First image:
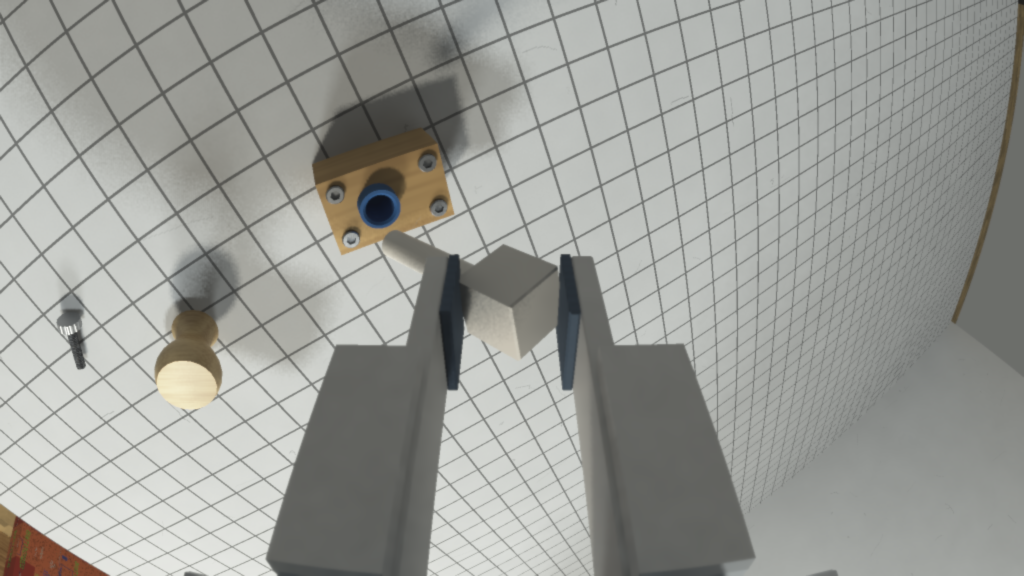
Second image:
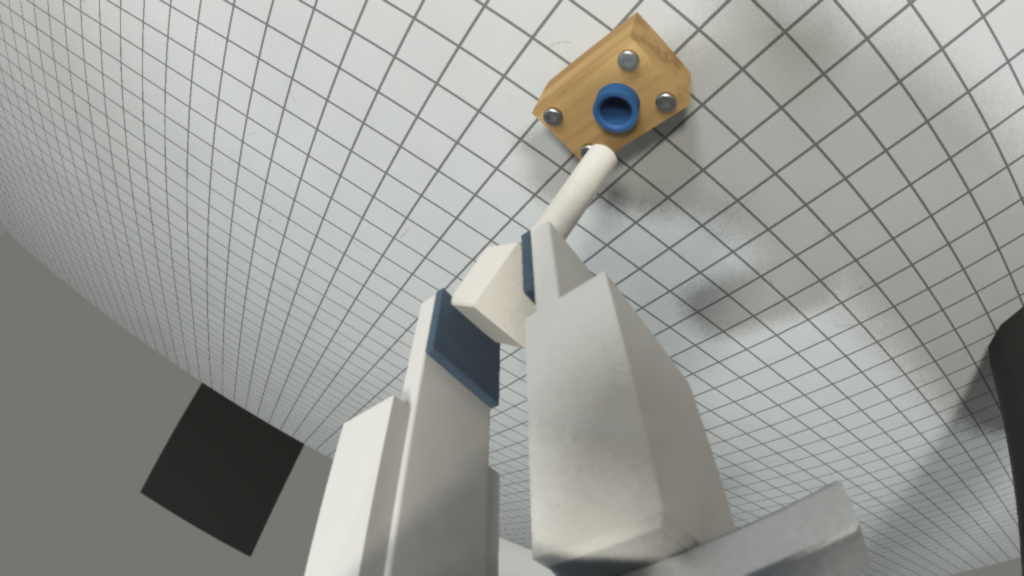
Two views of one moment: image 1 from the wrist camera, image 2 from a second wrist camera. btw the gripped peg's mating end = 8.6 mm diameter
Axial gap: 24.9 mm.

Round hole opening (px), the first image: (380, 209)
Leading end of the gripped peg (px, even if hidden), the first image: (391, 242)
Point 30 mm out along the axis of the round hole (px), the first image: (397, 247)
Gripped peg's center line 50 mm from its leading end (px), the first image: (512, 301)
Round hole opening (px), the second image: (615, 112)
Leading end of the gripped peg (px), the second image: (605, 153)
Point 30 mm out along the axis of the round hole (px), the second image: (600, 166)
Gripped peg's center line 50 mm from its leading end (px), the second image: (505, 297)
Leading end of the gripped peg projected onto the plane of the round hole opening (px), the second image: (616, 110)
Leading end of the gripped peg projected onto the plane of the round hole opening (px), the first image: (377, 211)
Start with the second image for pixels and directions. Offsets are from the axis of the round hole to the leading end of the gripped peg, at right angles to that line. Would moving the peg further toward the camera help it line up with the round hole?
No
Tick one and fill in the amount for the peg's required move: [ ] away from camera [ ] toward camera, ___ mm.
Away from camera, 1.1 mm
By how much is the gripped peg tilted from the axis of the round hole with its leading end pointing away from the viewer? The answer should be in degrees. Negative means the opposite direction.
-19.3
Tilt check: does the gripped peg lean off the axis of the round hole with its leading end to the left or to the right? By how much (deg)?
Right, 15.6 degrees
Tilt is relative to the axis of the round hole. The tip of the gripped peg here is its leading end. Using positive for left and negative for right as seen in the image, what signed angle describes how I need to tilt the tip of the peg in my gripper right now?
15.6°
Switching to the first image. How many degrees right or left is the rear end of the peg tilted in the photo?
24.2° right.
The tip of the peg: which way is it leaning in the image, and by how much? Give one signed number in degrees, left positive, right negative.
24.2°
